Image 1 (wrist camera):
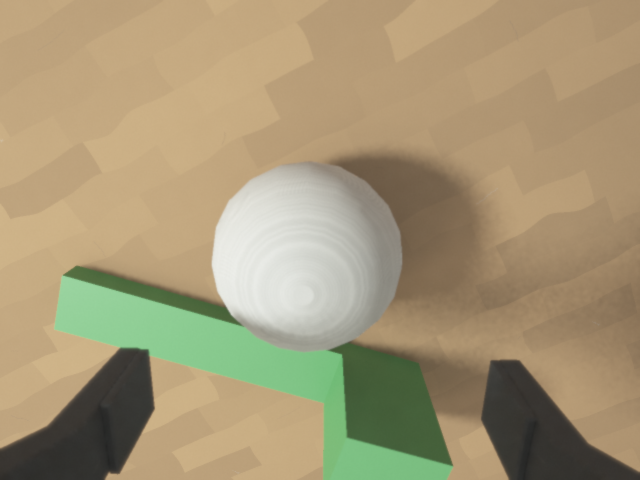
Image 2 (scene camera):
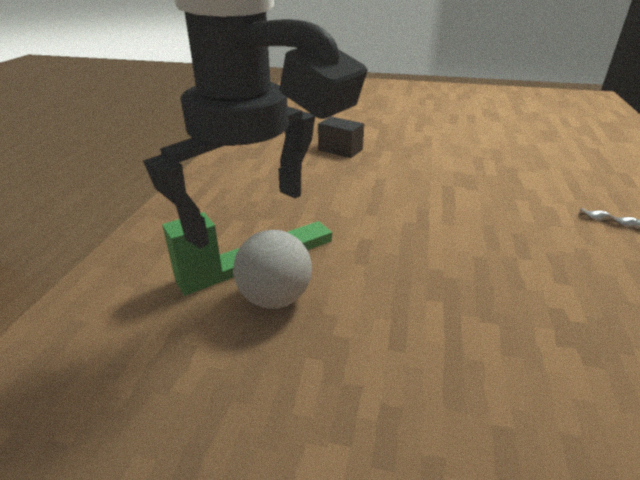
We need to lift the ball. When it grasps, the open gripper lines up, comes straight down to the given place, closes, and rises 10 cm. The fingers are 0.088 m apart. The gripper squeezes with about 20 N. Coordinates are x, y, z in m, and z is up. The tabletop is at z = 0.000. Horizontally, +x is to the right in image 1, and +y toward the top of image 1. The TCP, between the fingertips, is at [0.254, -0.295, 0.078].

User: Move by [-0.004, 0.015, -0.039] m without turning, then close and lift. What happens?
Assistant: It's held firmly, and lifts cleanly.

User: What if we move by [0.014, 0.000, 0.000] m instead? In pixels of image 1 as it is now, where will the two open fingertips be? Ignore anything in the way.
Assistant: [206, 379] and [538, 389]

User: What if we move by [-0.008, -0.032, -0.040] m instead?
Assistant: [180, 389] and [419, 397]

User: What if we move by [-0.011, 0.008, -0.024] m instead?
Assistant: [141, 309] and [424, 318]

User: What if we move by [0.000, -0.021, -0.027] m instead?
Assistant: [189, 383] and [451, 391]

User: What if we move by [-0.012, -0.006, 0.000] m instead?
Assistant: [109, 398] and [436, 409]

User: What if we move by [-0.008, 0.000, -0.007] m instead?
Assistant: [134, 363] and [448, 373]

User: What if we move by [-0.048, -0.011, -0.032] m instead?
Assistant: [51, 350] and [308, 358]
